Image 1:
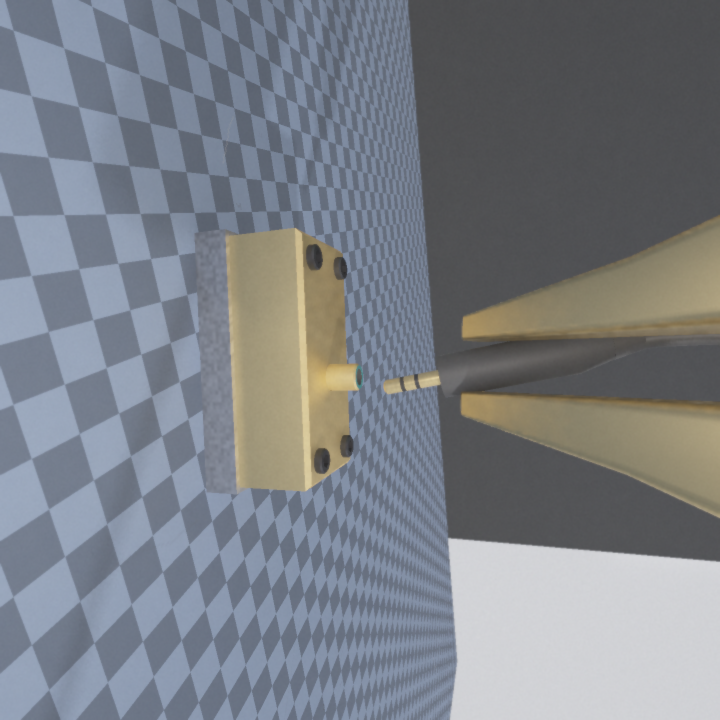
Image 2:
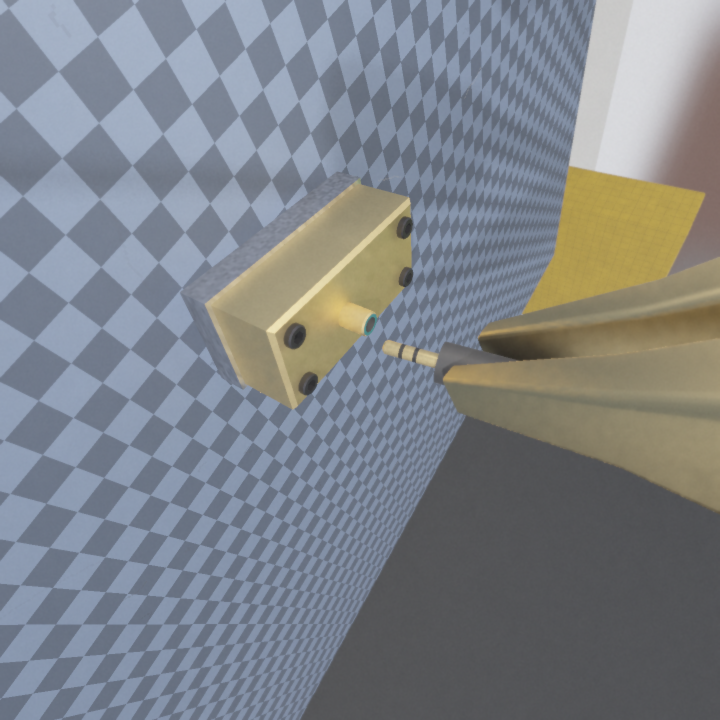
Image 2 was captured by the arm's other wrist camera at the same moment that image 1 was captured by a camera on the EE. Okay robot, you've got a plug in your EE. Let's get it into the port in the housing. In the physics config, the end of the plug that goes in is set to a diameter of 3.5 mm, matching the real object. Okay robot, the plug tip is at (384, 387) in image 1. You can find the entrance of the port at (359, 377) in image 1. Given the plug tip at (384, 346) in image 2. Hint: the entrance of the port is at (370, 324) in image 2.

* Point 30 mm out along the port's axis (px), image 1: (488, 374)
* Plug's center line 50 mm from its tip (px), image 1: (611, 344)
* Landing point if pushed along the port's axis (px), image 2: (364, 337)
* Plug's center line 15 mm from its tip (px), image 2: (444, 363)

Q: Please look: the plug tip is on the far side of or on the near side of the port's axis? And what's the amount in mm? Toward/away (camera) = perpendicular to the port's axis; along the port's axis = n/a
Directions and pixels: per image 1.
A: Far side, 2.4 mm

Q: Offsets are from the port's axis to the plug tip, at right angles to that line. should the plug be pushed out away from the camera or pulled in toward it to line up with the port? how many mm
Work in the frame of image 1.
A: pulled in toward the camera, 2.4 mm

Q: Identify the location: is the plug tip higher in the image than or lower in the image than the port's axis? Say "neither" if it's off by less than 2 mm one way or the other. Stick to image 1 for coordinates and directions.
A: Lower
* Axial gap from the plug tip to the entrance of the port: 5.7 mm
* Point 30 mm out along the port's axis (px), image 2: (484, 371)
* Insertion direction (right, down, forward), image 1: [-0.95, 0.02, 0.31]
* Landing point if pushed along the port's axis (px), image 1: (362, 387)

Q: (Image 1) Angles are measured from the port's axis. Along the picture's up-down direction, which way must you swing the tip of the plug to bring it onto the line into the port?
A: Upward

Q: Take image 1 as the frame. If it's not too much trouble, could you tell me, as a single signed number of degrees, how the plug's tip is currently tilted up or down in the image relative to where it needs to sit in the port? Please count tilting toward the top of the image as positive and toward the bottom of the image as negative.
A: -10°

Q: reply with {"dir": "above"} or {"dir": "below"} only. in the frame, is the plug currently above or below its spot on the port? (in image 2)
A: {"dir": "below"}

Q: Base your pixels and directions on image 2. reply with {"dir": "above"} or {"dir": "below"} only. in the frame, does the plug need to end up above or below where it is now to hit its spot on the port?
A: {"dir": "above"}
